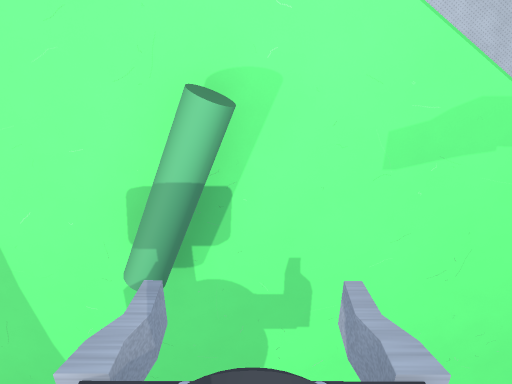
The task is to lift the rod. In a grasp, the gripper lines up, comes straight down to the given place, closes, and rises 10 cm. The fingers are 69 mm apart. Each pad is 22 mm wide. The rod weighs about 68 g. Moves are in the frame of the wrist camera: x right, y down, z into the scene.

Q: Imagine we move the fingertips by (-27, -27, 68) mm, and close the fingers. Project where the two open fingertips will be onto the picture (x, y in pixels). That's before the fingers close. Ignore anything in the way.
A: (148, 219) and (267, 220)

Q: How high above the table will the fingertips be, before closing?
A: 21 mm

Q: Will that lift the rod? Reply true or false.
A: false

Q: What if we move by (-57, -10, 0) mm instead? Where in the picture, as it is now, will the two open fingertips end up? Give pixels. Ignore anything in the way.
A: (20, 277) and (197, 278)

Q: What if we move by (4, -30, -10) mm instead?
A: (168, 228) and (357, 229)

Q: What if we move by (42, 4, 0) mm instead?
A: (272, 313) and (448, 313)

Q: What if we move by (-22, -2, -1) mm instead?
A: (108, 297) and (285, 297)

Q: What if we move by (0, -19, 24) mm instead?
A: (178, 244) and (328, 245)

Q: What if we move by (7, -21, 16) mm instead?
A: (190, 242) and (347, 242)

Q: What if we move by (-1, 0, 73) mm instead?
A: (194, 265) and (310, 265)

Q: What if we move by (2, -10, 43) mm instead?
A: (190, 256) and (325, 257)
